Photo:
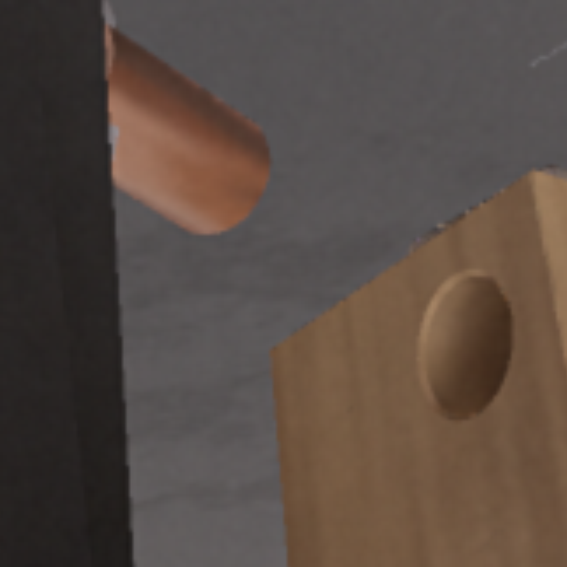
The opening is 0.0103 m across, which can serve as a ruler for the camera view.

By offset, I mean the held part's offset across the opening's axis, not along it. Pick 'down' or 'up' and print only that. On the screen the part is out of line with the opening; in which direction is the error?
up

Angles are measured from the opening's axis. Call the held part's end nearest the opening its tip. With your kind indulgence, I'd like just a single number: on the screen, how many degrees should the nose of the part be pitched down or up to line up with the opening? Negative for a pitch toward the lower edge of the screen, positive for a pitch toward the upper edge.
+12°

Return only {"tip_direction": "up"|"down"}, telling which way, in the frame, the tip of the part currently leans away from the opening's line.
{"tip_direction": "down"}

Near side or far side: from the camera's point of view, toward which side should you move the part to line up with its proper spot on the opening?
Near side

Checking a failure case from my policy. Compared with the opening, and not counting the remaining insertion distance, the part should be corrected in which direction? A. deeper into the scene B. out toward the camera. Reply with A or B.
B

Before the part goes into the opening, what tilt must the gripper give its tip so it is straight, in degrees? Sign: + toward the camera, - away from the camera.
+16°

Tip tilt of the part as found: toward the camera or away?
As found, the tip is tilted 16° away from the camera.
